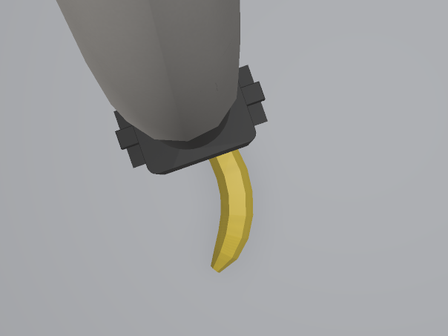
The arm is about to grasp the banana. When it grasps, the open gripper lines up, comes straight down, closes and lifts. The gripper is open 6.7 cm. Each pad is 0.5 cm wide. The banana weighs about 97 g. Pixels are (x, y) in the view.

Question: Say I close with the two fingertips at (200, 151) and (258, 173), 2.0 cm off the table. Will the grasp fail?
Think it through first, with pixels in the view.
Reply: Way in: clear.
The fingers overlap it by 1.0 cm from their tips.
They meet a corner or a slope.
That's too steep for friction to hold.
Answer: Yes.
